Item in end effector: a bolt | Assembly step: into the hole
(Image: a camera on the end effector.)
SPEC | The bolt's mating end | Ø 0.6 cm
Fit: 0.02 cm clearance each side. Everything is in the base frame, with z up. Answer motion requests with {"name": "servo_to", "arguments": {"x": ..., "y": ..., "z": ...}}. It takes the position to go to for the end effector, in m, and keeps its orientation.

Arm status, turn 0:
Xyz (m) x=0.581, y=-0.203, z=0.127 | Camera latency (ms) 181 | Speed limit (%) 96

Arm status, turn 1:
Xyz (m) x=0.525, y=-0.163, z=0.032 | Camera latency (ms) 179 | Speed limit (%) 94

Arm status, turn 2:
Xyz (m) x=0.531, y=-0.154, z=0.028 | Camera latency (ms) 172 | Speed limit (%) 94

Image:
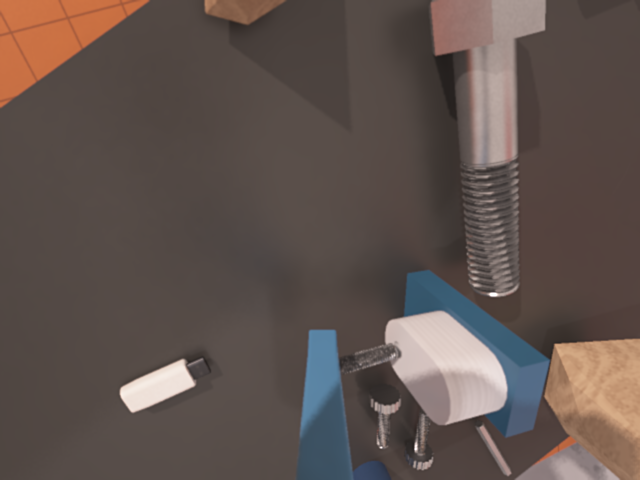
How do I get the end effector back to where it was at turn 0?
{"name": "servo_to", "arguments": {"x": 0.581, "y": -0.203, "z": 0.127}}
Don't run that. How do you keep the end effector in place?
{"name": "servo_to", "arguments": {"x": 0.531, "y": -0.154, "z": 0.028}}
